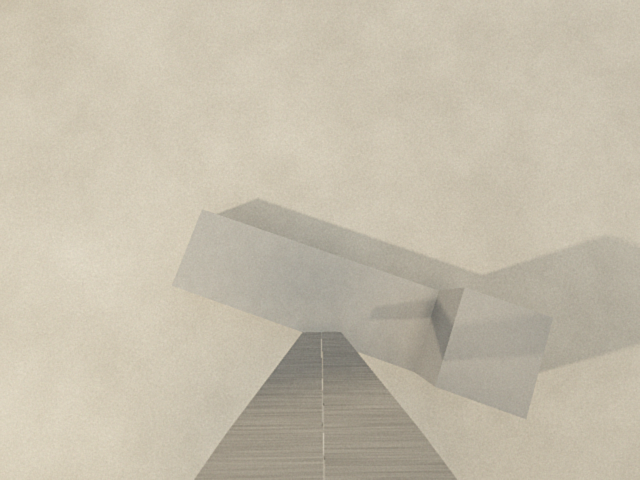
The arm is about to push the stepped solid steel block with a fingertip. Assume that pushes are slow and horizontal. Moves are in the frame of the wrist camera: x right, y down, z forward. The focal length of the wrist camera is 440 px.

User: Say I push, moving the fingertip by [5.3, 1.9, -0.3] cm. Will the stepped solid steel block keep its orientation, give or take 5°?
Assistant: No.

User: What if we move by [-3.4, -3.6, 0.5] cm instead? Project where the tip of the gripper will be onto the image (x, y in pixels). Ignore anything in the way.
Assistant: [225, 233]

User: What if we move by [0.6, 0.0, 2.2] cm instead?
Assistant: [335, 324]
